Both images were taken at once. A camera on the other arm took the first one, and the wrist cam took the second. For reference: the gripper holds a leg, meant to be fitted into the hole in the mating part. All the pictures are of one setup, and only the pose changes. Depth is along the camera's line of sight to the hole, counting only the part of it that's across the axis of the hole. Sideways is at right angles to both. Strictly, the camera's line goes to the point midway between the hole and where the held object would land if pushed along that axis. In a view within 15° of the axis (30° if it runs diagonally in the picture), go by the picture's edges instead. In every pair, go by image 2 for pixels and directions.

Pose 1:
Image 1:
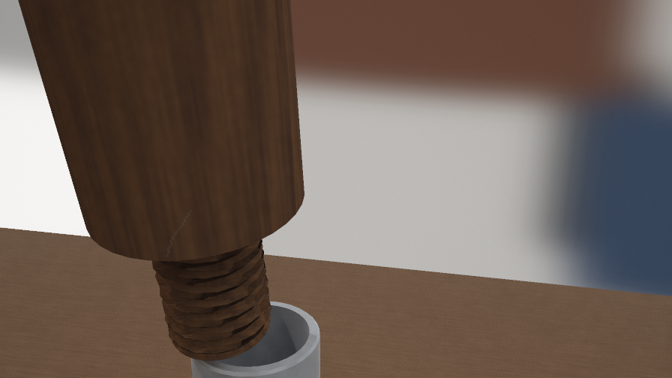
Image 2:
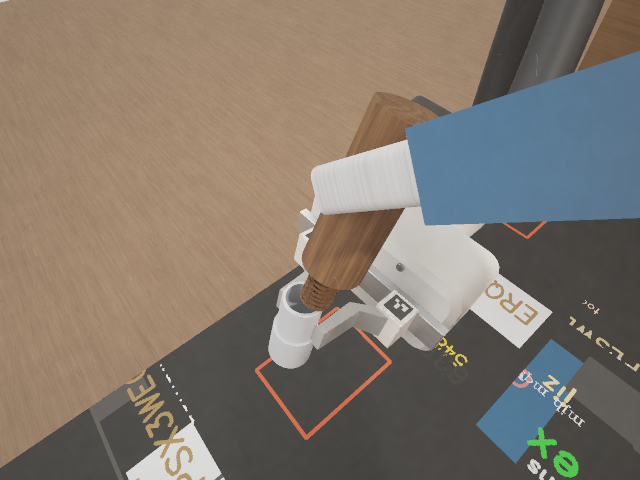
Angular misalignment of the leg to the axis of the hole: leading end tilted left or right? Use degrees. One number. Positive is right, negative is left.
-7

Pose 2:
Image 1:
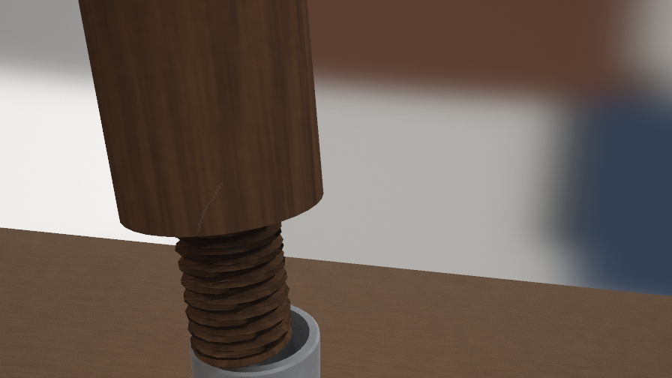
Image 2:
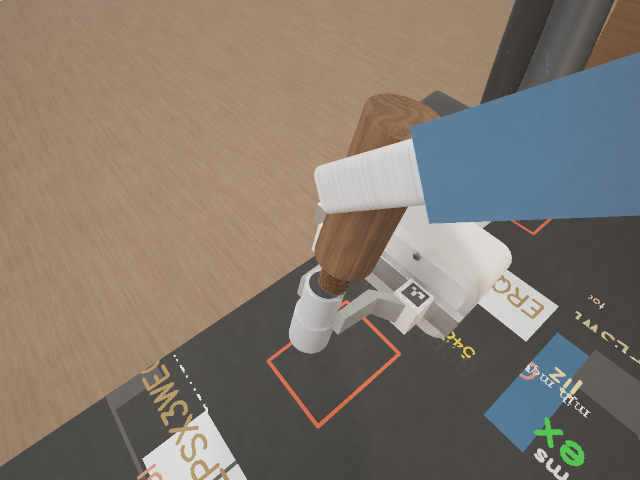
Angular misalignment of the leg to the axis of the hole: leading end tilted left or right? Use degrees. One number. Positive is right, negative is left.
-3

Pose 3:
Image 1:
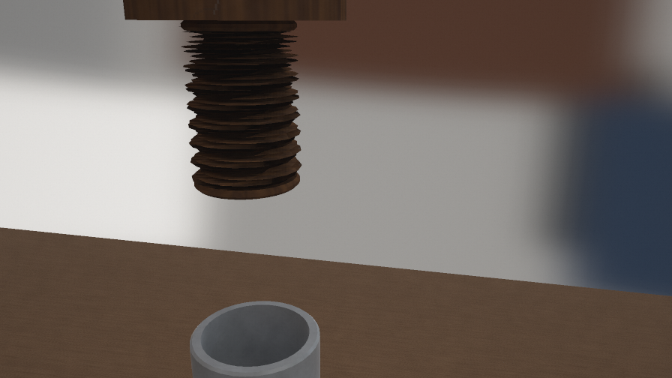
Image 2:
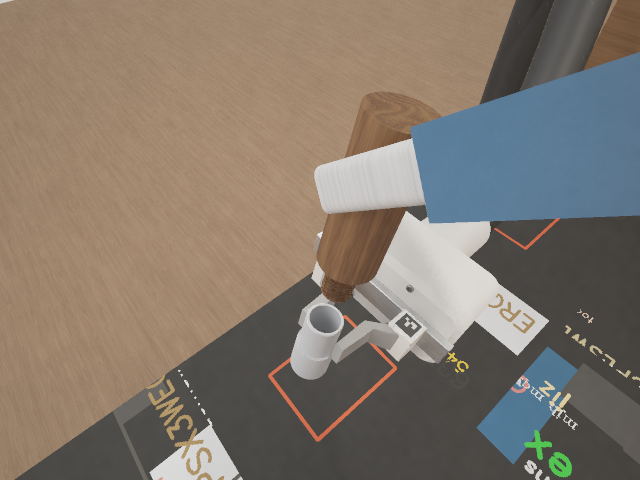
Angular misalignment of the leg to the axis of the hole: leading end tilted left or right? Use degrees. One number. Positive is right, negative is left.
0

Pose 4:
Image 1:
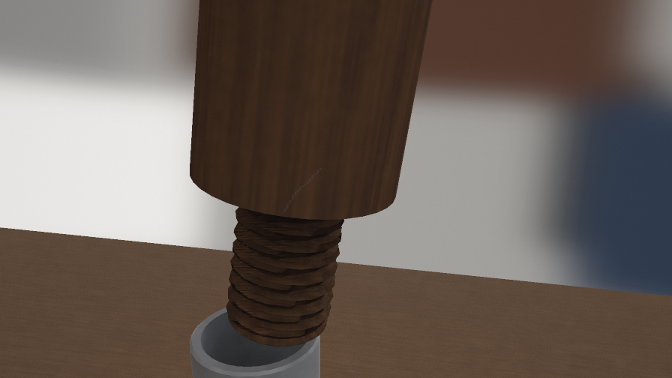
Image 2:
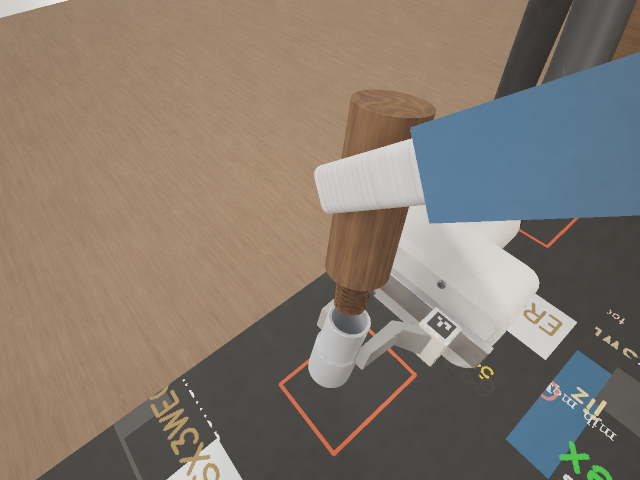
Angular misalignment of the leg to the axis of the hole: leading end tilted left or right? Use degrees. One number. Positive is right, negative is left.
7

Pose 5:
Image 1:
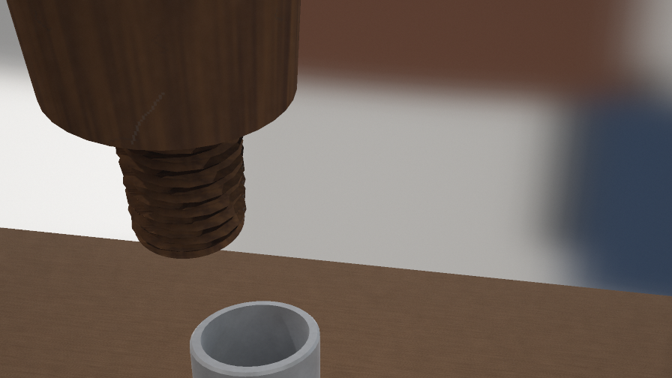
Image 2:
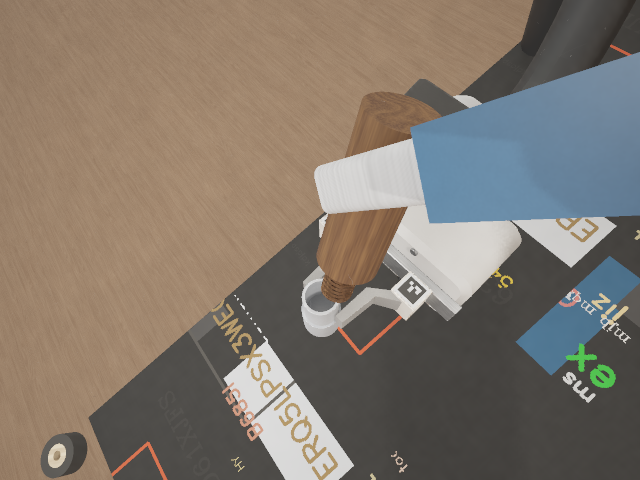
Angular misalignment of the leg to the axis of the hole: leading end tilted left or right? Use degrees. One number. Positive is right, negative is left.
-12

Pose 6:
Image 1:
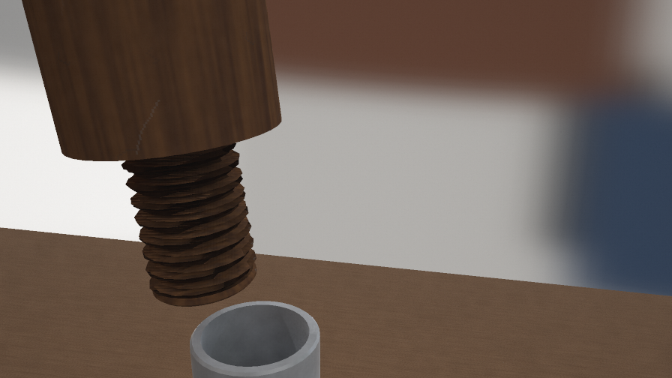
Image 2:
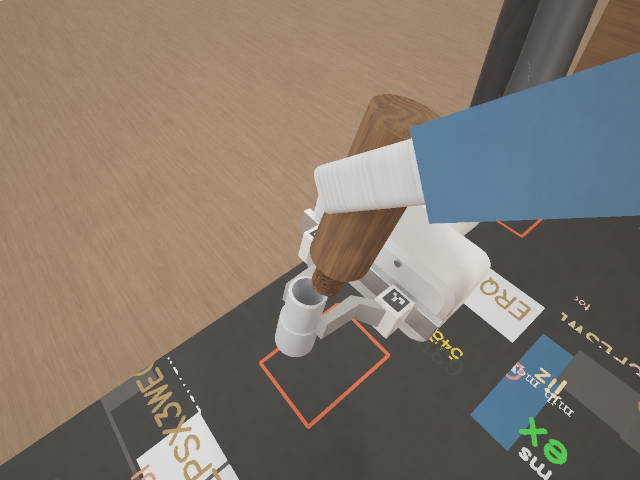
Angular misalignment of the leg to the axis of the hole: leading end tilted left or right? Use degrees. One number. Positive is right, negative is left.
-5
